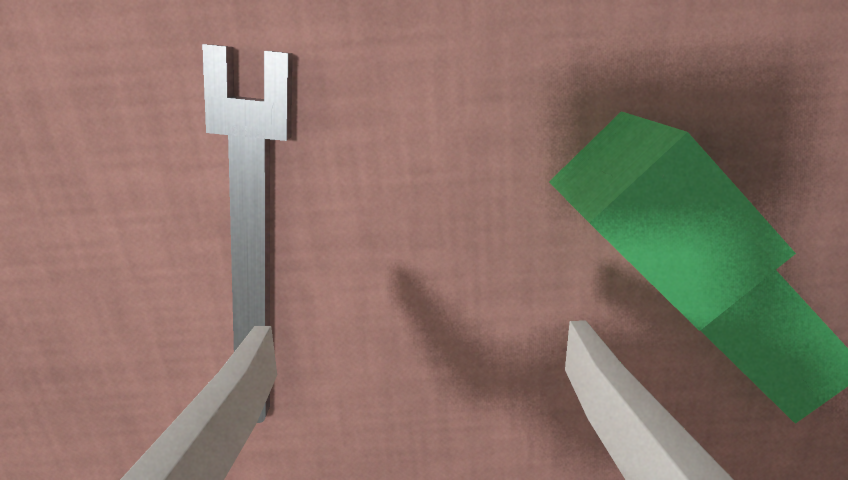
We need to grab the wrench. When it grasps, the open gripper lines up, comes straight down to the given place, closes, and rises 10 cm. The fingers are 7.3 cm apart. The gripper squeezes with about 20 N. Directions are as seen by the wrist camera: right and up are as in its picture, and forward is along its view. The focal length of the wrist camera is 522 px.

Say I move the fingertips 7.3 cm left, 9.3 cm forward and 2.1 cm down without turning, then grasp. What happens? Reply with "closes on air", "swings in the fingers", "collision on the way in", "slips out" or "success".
closes on air

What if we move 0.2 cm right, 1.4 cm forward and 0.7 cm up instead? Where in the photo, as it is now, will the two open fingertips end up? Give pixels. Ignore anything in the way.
(294, 314) and (559, 309)

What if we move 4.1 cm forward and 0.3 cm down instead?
(310, 332) and (532, 329)

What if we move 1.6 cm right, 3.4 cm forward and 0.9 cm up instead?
(356, 299) and (589, 296)
